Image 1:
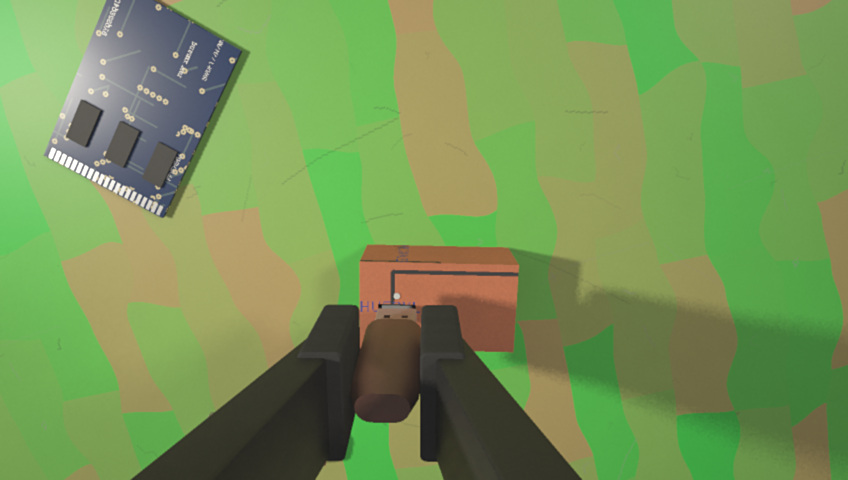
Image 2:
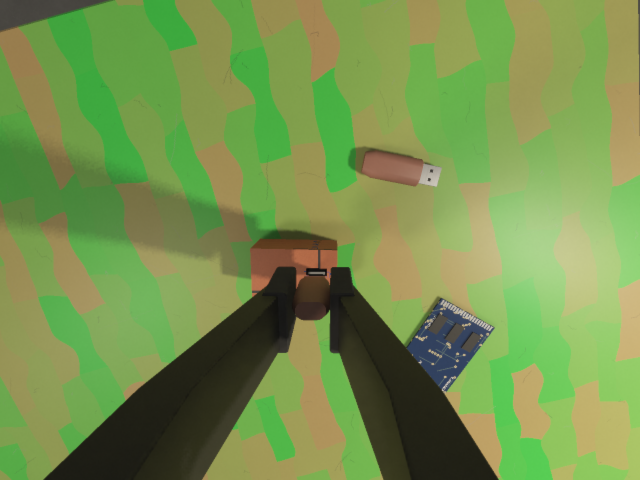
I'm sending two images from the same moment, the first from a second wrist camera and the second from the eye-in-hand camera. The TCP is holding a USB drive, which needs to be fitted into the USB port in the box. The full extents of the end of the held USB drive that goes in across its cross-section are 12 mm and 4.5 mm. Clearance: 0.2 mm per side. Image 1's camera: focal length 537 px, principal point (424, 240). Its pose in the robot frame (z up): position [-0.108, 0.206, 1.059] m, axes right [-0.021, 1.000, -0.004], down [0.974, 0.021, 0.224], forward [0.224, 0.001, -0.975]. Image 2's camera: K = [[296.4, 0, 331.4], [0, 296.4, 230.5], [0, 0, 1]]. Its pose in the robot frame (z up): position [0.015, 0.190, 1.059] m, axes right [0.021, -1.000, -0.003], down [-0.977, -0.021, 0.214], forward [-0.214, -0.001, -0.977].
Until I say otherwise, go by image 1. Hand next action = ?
Swing the USB drive's back end 6 deg towards the camera, pivoting on its tip. Move the USB drive 1.8 mm away from the camera. Then slide it straight in.
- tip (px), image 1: (397, 314)
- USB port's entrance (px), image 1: (396, 311)
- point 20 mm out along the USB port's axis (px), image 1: (393, 335)
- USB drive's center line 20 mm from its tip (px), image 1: (391, 347)
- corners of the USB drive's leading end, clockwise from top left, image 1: (377, 307), (416, 308), (416, 321), (378, 320)
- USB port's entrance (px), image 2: (316, 272)
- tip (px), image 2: (314, 279)
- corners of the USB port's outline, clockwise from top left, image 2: (306, 267), (327, 268), (327, 276), (306, 275)
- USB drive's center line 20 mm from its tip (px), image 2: (313, 290)
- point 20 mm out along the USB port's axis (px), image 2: (314, 285)
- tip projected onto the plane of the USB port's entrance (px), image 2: (315, 274)
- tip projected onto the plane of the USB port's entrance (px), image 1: (398, 306)
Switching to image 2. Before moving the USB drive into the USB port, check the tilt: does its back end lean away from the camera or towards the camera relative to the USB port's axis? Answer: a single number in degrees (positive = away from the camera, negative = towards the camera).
-6
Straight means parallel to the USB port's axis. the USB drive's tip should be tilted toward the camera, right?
yes
